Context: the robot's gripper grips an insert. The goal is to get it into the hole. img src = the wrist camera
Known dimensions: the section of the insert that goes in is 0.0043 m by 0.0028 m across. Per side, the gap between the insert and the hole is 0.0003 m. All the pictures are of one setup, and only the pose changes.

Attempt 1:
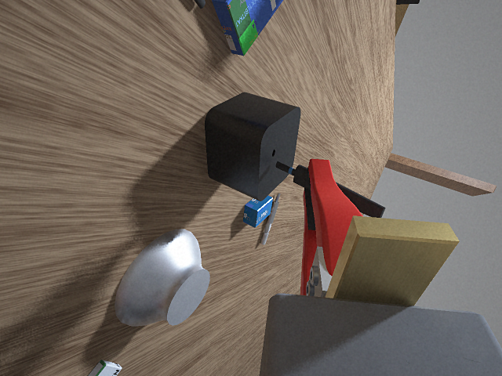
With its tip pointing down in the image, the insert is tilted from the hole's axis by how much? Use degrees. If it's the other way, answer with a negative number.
-3
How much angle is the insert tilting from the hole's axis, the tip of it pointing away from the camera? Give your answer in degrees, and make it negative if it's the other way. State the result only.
8
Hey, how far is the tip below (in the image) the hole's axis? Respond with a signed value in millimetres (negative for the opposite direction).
6

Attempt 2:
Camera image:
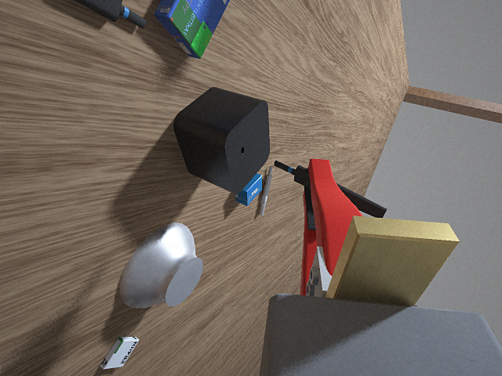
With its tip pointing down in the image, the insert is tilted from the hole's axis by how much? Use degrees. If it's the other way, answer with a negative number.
-4
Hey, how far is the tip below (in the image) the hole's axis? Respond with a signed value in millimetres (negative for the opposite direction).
0

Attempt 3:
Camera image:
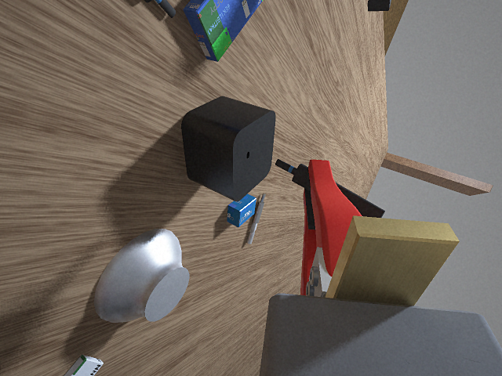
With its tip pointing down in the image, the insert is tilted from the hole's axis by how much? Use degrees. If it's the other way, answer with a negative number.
-6
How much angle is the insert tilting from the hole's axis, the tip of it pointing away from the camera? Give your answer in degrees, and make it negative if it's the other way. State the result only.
5
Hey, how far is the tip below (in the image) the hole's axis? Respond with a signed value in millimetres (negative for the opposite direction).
-3

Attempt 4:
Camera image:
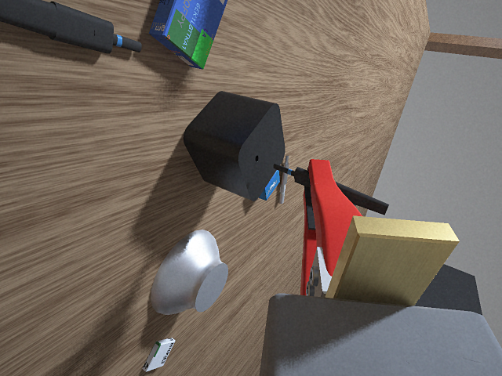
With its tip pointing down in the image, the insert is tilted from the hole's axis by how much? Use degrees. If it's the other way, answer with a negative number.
-2
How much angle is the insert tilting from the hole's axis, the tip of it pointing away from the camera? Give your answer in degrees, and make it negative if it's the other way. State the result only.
0
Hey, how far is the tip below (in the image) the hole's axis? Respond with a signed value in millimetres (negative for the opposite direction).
1

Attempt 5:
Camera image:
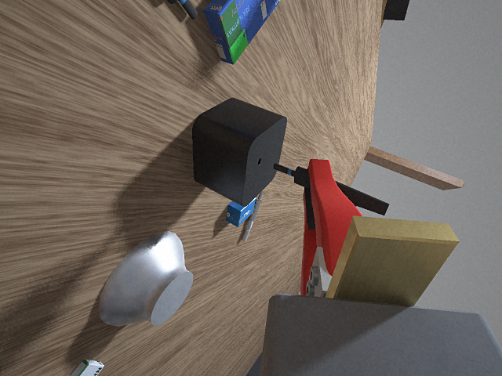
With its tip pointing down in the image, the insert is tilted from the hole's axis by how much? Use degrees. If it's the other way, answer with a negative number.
2
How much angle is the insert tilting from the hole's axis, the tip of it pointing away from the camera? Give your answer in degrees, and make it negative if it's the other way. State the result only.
4
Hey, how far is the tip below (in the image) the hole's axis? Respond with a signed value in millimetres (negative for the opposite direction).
-1

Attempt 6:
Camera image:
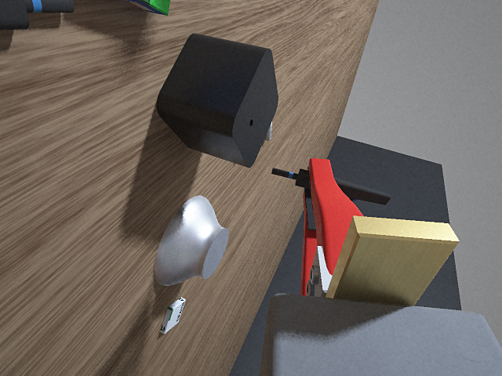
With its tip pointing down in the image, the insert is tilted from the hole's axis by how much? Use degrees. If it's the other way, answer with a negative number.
3
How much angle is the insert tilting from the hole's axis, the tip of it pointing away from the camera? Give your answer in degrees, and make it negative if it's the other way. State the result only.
-13
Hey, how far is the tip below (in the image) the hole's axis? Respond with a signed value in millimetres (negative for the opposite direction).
21

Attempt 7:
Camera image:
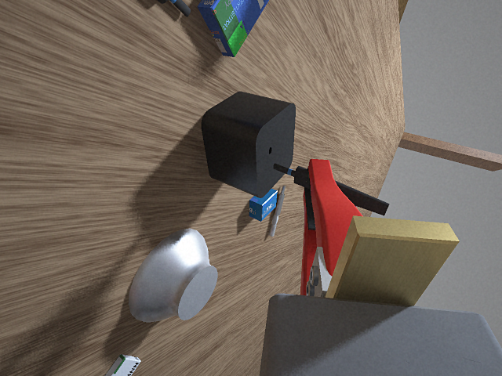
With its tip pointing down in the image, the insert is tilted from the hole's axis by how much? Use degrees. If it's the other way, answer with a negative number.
-2
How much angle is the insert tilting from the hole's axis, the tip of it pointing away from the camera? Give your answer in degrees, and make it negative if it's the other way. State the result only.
-1
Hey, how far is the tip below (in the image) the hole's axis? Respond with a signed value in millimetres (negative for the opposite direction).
8

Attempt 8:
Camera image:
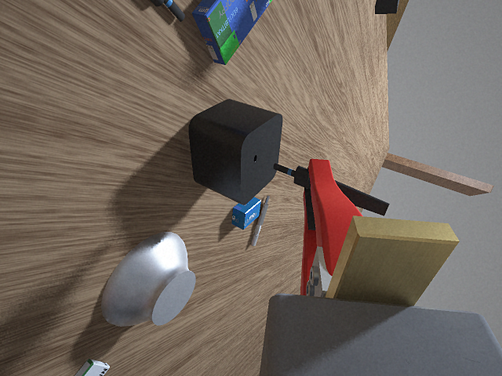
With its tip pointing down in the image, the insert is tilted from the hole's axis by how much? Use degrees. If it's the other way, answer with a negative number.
0
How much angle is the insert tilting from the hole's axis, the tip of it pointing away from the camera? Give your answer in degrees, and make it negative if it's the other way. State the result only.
0
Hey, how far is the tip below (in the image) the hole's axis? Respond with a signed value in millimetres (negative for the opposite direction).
0
